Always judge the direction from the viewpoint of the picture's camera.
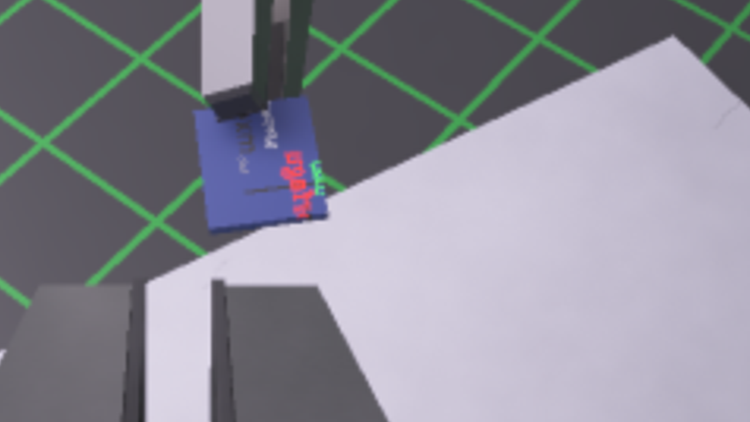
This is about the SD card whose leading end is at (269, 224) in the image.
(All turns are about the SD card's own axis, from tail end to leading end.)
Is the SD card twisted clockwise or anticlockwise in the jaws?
Clockwise
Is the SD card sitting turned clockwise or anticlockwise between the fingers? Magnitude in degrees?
21° clockwise
